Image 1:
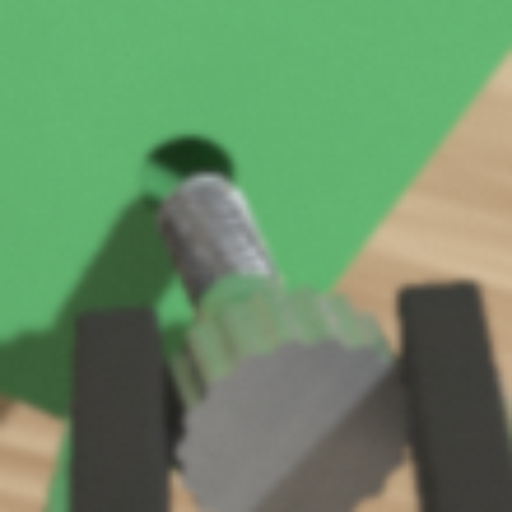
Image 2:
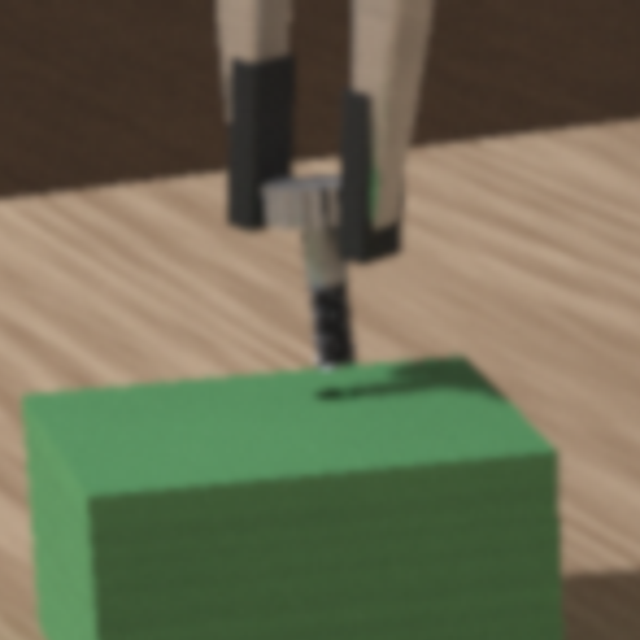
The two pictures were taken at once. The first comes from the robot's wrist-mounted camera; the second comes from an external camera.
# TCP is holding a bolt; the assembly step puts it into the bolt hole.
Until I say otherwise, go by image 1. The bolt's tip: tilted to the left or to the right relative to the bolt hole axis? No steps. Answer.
left
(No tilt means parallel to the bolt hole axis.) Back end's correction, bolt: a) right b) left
b
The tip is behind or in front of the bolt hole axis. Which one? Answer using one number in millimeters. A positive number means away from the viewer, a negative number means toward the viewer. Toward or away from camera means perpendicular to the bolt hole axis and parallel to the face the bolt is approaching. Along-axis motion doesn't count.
0.6
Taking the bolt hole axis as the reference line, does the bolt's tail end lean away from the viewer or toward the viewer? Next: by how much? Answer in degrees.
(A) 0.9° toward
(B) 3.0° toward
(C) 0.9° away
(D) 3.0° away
D
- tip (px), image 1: (201, 213)
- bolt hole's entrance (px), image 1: (186, 178)
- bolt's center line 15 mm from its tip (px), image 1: (257, 345)
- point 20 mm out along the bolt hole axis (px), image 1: (221, 347)
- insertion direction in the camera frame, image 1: [-0.12, -0.58, 0.81]
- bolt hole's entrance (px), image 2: (338, 394)
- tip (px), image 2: (336, 365)
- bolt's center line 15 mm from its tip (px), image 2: (324, 253)
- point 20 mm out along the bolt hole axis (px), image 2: (332, 247)
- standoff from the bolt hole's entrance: 3.8 mm
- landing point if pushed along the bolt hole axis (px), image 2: (338, 392)
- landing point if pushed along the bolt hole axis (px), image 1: (194, 184)
